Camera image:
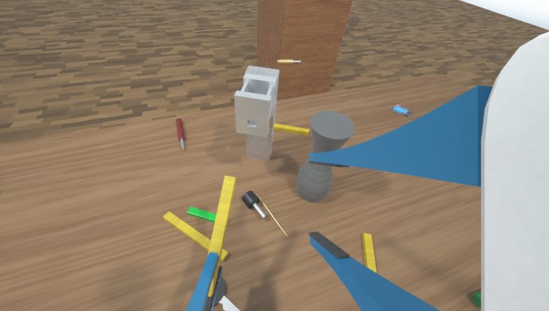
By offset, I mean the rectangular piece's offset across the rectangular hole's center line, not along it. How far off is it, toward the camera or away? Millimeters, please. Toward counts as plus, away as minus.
+5.3 mm

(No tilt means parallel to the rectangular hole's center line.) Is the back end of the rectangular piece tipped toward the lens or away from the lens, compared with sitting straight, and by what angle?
Away from the lens, 32.6°

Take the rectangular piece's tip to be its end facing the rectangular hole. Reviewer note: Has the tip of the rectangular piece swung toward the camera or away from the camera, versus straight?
The tip has swung 32.6° toward the camera.

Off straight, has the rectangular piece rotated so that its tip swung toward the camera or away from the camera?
Toward the camera
